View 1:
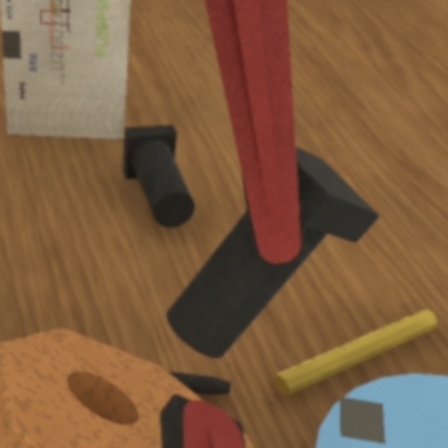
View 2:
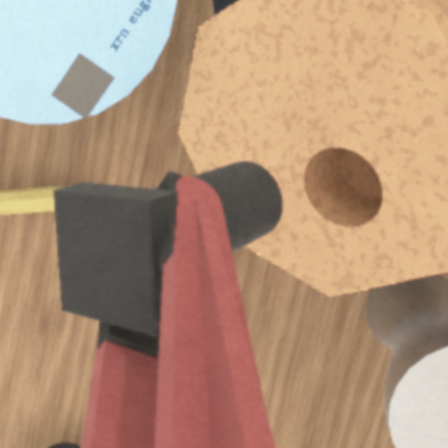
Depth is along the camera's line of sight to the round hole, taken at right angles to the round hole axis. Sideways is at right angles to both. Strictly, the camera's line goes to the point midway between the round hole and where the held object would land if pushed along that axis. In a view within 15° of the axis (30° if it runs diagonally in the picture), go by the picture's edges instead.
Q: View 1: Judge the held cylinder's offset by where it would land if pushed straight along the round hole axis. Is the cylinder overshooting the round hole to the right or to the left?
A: right
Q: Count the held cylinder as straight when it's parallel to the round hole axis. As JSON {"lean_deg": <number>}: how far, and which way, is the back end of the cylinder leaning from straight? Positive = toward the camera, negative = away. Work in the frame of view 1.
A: {"lean_deg": 6}
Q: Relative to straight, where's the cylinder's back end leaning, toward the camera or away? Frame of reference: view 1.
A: It's leaning toward the camera.
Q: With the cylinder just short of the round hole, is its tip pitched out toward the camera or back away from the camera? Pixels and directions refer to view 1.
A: Back away from the camera
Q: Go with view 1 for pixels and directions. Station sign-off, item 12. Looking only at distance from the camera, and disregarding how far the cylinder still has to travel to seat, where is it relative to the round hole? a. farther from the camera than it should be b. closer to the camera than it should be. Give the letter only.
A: a
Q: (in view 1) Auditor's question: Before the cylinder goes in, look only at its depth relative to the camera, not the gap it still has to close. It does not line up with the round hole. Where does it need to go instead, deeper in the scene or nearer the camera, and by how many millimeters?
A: Nearer the camera, 6.9 mm
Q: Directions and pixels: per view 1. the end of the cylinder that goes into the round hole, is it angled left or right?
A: left
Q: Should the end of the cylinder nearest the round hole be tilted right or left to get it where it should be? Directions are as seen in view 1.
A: right
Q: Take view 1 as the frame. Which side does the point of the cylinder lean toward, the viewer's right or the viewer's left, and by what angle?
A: The viewer's left, 5°
